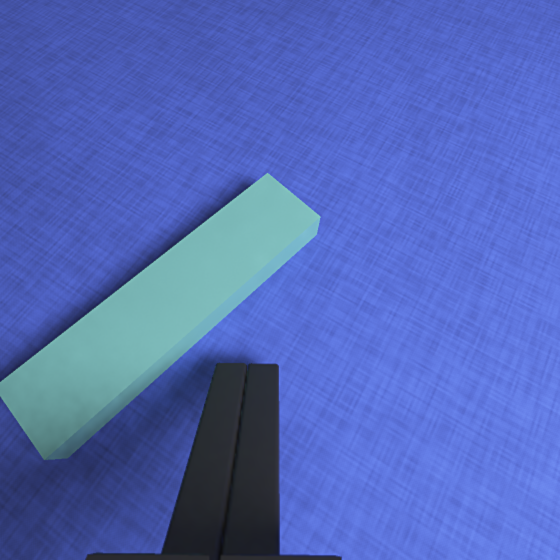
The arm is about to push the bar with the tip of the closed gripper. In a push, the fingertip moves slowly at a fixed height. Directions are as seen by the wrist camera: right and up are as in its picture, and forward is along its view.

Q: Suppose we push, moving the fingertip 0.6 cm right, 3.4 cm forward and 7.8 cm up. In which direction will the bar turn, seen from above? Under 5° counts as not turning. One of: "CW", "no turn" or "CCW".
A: CCW

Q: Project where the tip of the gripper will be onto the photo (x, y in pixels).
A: [265, 189]

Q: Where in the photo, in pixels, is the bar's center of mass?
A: [178, 299]
